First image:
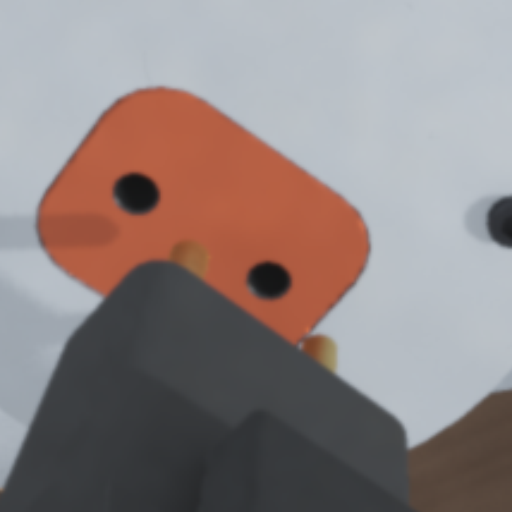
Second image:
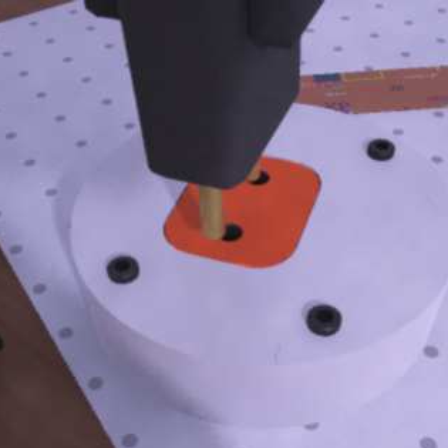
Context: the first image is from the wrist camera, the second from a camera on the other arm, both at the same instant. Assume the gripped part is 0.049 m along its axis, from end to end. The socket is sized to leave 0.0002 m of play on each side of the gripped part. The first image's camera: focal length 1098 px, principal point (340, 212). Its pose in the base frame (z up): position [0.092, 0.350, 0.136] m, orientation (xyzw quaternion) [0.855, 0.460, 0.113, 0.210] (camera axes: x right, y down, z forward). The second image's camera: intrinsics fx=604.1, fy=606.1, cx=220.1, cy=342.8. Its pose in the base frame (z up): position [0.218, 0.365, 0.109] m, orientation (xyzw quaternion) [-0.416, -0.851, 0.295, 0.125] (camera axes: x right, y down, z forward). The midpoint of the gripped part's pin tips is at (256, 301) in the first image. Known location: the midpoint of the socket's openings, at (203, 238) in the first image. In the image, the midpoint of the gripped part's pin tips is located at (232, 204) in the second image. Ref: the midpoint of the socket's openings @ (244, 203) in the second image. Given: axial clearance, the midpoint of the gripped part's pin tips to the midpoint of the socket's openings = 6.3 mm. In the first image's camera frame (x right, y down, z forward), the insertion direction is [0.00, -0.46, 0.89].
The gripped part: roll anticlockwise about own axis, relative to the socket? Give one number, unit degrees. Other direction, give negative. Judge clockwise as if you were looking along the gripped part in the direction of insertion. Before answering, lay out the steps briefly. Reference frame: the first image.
Across its tip, its midline runs from (175, 243) to (333, 356)
Matched to the socket, that would run from (172, 246) to (335, 353)
So it's rolled about 3° clockwise
Final answer: -3
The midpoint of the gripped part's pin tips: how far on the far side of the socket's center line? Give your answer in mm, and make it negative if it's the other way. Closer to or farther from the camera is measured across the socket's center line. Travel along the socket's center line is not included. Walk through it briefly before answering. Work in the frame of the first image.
The first image: tip at (256, 301), socket at (203, 238)
The second image: tip at (232, 204), socket at (244, 203)
Let g be the gap along the axis, d the offset away from the first image's camera, and s the offset to the right in the first image
s ≈ 7.2 mm
In the first image it looks 5.8 mm out along the axis: 0.5 g + 0.87 d - 0.05 s = 5.8
In the second image it looks 0.0 mm out along the axis: 0.77 g - 0.09 d - 0.63 s = 0.0
Solving: g = 6.3 mm, d = 3.5 mm
Final answer: 3.5
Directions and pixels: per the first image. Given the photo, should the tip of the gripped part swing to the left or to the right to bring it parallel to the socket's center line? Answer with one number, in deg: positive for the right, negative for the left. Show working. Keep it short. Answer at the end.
Tip at (256, 301)
20 mm back along its center line: (235, 414)
If it were straight, that would be at (242, 409)
The difference has a component of 6.0 px to the left
At about 10.14 px/mm, that's 6.0 / 10.14 = 0.6 mm
Its rear end leans asin(0.6 / 20) = 2° that way, so its tip points to the right
Final answer: -2
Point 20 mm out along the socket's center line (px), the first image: (182, 333)
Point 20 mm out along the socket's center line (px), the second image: (244, 121)
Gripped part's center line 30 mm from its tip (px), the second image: (222, 56)
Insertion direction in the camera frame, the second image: [0.03, 0.61, 0.80]
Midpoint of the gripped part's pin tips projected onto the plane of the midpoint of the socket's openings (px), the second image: (233, 228)
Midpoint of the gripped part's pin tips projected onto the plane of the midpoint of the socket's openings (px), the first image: (259, 273)
